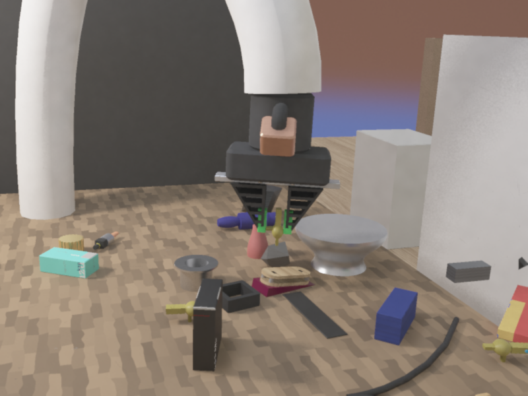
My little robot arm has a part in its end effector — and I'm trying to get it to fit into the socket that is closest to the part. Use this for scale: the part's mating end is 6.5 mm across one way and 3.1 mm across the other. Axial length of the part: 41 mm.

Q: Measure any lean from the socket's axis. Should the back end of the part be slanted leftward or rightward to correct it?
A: It should be slanted rightward.
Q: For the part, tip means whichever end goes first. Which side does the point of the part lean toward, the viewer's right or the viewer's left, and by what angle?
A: The viewer's right, 6°
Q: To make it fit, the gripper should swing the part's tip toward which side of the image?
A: Left
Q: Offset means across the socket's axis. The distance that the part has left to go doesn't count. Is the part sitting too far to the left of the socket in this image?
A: Yes
